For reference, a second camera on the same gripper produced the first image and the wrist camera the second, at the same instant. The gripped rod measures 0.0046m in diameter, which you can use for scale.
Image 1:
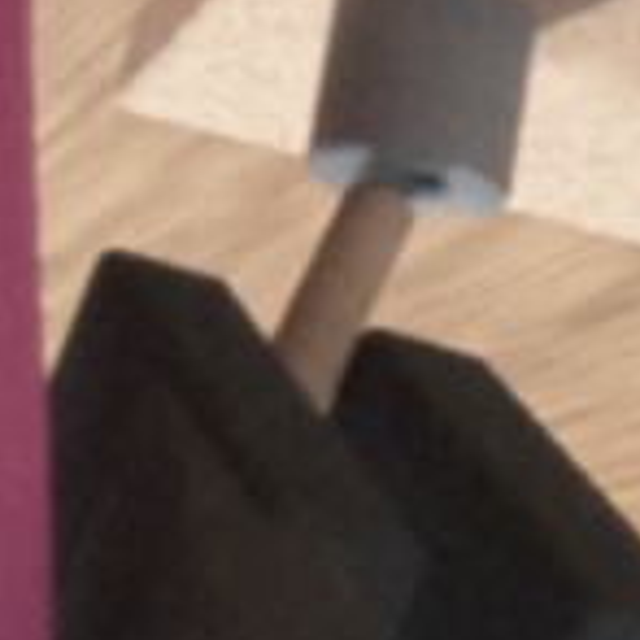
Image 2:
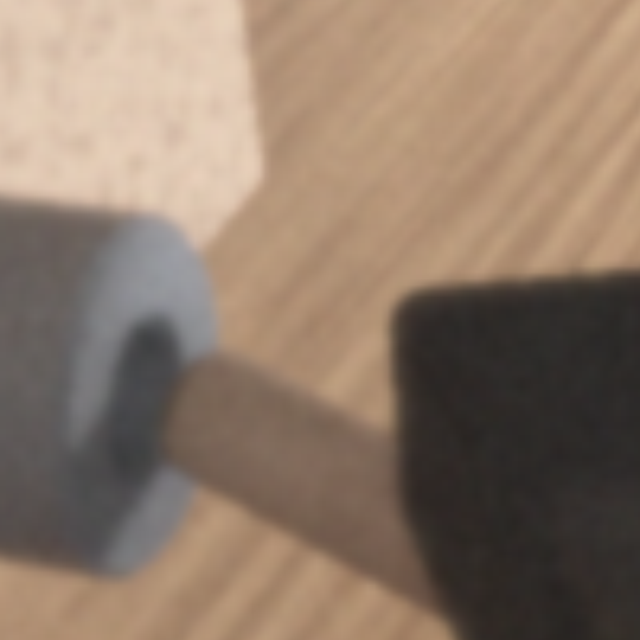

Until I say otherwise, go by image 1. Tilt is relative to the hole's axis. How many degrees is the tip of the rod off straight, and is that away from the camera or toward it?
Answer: 14°, away from the camera
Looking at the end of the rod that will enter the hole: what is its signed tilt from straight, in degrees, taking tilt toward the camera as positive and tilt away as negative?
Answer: -14°
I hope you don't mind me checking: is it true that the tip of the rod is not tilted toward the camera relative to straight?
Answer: Yes
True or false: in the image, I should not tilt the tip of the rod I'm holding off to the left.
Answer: False
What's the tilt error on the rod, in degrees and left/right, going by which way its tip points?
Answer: 14° right
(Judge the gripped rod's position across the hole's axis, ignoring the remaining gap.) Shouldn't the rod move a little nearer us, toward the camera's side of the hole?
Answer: Yes
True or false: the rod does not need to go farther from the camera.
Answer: True
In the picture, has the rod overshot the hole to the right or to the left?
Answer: It has overshot to the left.
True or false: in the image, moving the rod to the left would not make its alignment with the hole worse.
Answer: False
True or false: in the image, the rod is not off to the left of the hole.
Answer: False
